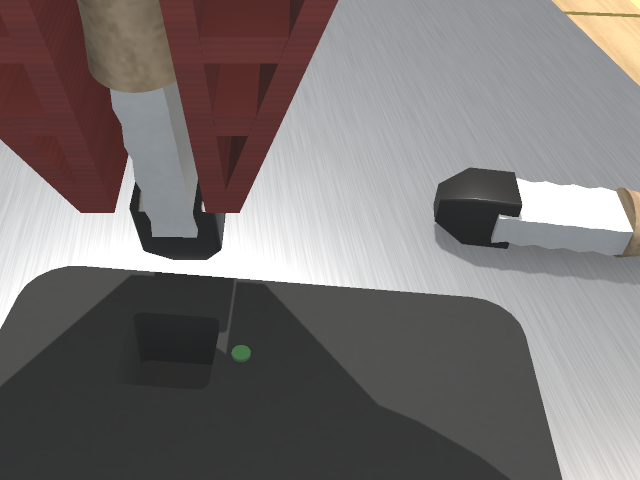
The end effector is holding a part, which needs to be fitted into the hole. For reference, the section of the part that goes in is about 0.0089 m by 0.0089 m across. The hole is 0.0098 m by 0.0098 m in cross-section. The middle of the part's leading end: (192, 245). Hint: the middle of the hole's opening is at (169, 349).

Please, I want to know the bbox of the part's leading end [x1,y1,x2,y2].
[172, 231, 211, 260]

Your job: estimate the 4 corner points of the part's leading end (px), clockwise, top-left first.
(176, 231), (211, 232), (208, 260), (172, 260)

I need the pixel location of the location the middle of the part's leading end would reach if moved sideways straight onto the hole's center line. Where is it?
(167, 339)

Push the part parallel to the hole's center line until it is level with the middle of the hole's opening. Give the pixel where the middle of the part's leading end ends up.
(192, 255)

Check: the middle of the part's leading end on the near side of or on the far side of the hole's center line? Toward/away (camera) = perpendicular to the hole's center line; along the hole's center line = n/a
far side

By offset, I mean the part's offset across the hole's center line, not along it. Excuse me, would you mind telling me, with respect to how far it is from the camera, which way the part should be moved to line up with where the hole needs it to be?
Nearer the camera

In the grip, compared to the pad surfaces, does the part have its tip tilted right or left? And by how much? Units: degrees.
0°

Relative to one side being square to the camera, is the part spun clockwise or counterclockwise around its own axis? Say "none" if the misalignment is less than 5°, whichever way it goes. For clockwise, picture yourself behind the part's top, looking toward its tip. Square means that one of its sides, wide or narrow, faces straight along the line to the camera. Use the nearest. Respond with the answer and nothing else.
clockwise

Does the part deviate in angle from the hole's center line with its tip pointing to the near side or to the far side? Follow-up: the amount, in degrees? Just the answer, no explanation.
9° to the far side

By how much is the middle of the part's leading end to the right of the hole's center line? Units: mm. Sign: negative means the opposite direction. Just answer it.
+3.6

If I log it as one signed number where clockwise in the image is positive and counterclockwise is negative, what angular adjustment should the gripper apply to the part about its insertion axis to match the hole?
3°

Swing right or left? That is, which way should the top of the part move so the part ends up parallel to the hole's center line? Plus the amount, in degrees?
6° right

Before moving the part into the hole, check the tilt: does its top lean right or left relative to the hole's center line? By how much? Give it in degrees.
6° left
